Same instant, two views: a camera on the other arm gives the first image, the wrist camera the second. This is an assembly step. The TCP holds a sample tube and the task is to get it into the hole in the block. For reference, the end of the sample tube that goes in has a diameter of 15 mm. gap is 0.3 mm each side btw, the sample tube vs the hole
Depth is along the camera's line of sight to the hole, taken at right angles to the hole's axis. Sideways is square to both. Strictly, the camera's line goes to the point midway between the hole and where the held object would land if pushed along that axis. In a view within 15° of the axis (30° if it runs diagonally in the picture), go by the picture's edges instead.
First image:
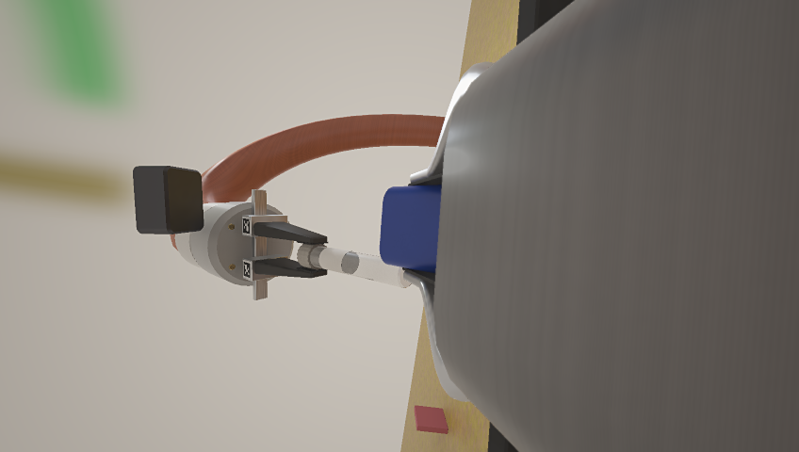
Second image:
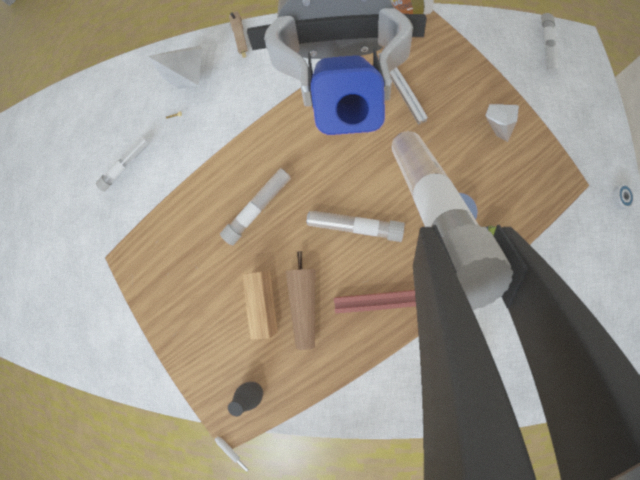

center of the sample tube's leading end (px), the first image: (407, 274)
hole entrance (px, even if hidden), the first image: (407, 230)
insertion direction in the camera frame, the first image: [0.78, 0.05, -0.63]
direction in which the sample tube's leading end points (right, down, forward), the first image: [0.78, 0.05, -0.63]
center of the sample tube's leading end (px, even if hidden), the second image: (406, 145)
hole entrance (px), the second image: (352, 109)
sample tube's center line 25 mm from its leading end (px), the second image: (419, 167)
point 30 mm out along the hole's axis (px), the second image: (358, 129)
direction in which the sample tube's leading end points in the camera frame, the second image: [0.01, -0.60, 0.80]
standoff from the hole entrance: 0.98 cm
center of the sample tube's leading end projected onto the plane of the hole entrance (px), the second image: (402, 138)
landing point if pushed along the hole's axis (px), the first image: (422, 277)

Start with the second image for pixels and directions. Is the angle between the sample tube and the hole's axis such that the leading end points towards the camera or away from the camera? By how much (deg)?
0°

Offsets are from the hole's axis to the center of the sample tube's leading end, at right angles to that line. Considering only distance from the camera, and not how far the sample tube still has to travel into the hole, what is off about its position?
It is too far from the camera

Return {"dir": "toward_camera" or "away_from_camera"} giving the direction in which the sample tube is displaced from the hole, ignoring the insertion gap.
{"dir": "away_from_camera"}

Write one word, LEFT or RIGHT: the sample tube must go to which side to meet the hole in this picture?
LEFT

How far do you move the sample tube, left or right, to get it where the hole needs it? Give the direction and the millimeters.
16.0 mm left
